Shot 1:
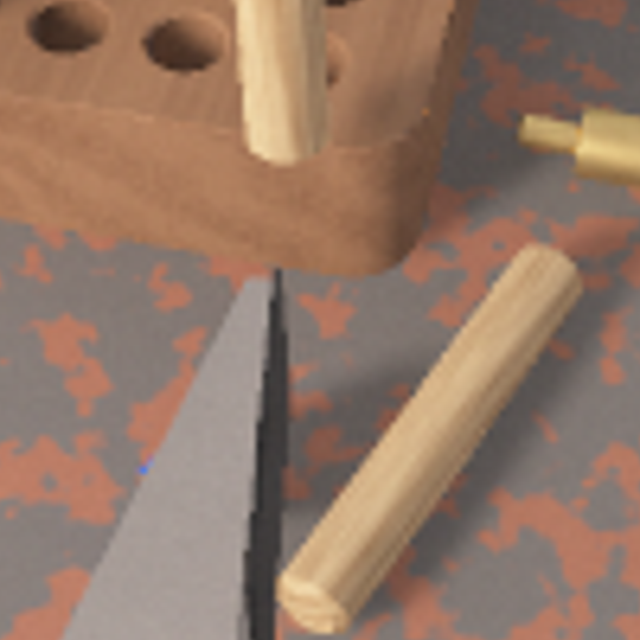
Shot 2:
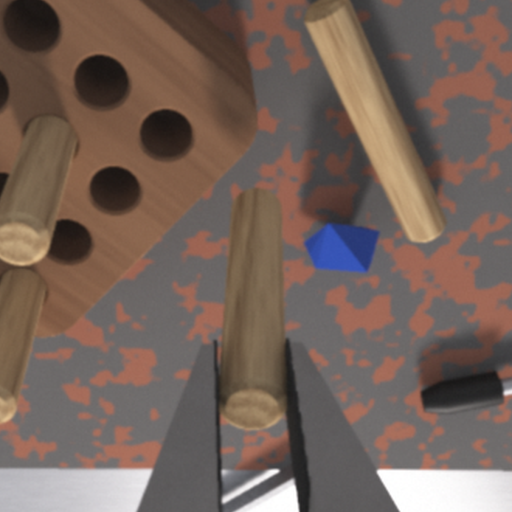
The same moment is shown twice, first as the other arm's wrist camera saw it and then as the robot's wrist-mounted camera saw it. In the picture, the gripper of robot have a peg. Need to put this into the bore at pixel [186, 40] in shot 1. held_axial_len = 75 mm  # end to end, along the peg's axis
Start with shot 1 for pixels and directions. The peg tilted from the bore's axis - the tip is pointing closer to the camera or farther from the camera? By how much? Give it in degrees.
closer, 4 degrees
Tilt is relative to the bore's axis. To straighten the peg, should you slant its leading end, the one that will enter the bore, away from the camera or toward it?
away
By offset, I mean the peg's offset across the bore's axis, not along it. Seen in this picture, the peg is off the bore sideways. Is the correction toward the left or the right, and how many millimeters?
Toward the left, 15.0 mm
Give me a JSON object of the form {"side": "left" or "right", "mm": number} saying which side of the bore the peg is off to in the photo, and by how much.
{"side": "right", "mm": 15.0}
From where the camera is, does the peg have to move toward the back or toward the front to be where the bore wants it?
back
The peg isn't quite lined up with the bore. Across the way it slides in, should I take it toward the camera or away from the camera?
away
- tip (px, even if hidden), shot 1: [288, 141]
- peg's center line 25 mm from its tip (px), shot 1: [280, 12]
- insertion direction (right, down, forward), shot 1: [-0.04, 0.66, 0.75]
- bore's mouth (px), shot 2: [114, 190]
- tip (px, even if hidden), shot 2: [256, 207]
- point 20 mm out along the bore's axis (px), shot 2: [108, 229]
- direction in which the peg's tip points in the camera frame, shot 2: [0.06, -0.55, 0.83]
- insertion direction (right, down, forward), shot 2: [-0.01, -0.56, 0.83]
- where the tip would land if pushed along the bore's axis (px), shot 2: [254, 189]
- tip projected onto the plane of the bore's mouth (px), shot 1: [289, 183]
